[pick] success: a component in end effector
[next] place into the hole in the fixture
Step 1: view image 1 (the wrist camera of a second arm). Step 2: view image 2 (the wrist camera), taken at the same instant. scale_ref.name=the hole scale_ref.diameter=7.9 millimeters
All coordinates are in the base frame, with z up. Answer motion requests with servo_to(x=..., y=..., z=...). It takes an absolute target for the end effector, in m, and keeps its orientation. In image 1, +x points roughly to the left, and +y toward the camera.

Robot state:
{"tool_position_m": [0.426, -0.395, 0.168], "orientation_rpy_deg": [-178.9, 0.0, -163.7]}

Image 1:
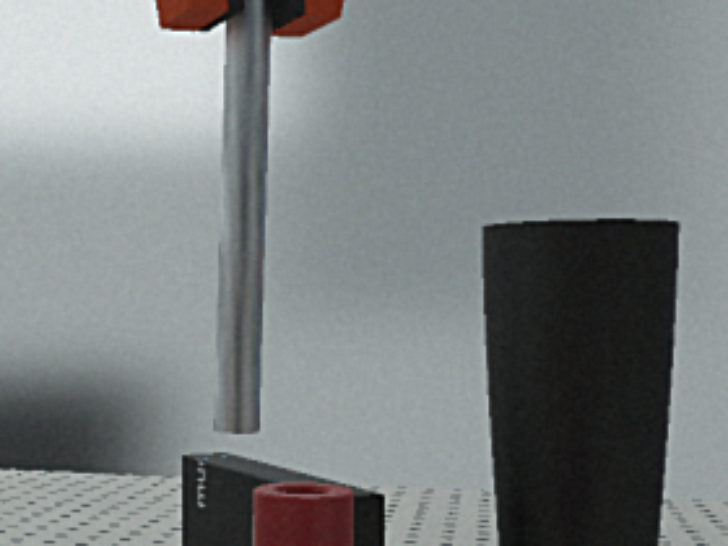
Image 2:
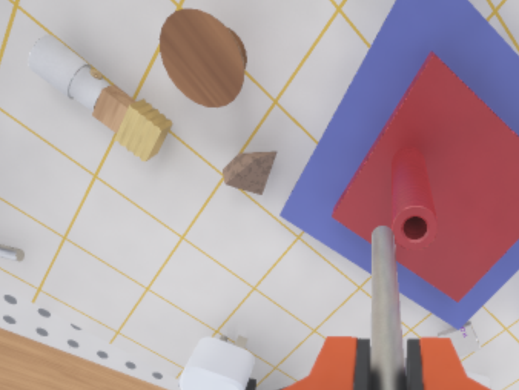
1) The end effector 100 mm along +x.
servo_to(x=0.526, y=-0.395, z=0.168)
